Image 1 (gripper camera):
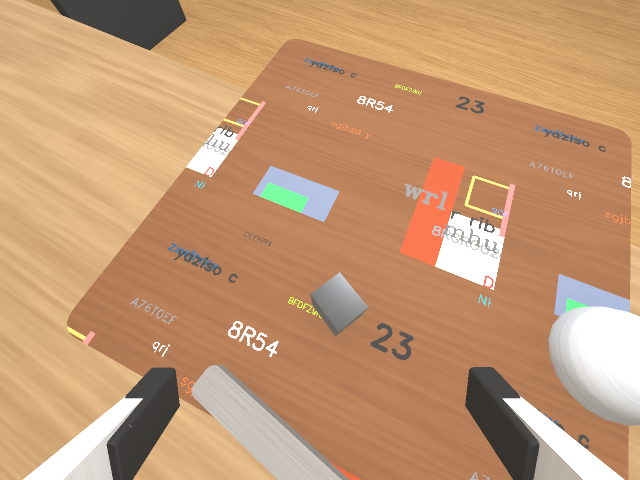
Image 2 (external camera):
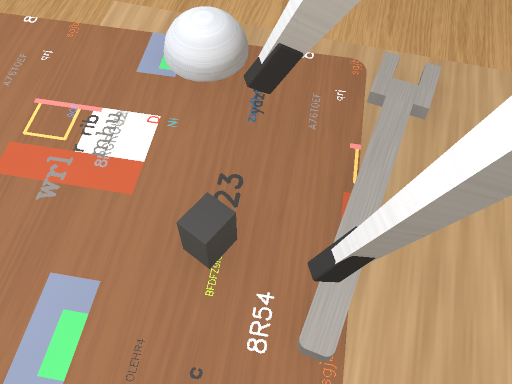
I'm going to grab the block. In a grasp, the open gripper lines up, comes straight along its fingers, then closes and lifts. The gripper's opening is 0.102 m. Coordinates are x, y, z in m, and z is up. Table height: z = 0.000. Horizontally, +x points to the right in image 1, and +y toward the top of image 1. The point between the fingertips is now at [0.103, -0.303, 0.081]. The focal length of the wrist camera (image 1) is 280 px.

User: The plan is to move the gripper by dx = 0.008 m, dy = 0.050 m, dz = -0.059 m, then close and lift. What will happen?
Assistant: It's held firmly, and lifts cleanly.

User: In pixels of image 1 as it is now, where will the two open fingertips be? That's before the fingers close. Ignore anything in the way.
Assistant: [252, 288] and [417, 288]

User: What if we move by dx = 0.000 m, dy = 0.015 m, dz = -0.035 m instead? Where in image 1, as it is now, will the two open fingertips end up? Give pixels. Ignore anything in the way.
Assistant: [218, 348] and [425, 347]

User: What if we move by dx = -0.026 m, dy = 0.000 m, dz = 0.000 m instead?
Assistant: [105, 387] and [392, 387]

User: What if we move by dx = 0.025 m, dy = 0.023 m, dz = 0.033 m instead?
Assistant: [229, 302] and [592, 301]

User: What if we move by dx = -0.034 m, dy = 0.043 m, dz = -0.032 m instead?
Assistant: [158, 290] and [353, 289]
